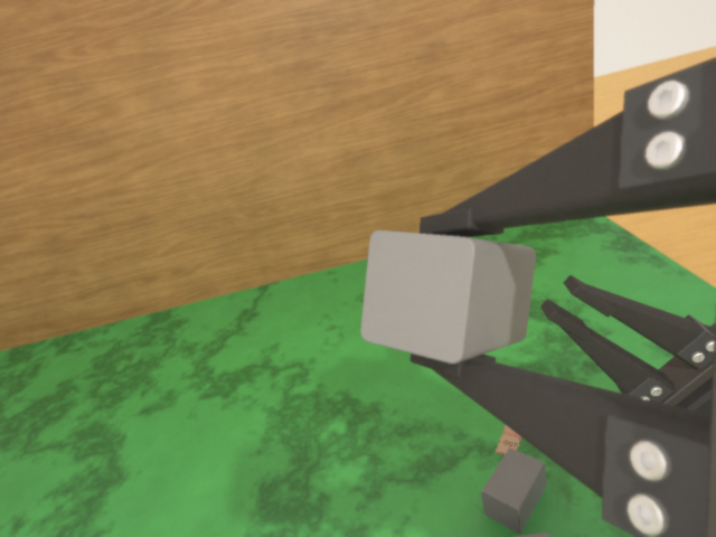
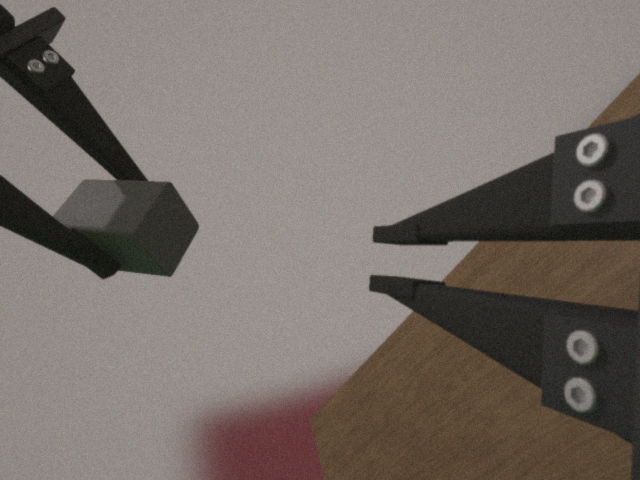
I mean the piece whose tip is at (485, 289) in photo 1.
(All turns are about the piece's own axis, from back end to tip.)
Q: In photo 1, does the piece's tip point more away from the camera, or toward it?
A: away
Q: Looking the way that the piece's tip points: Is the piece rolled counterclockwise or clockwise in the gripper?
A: clockwise
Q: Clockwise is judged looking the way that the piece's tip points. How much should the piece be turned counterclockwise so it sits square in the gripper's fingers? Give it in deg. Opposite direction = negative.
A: 4.8
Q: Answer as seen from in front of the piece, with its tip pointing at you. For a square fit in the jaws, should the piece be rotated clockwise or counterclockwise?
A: clockwise
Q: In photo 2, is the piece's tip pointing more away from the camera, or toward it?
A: toward
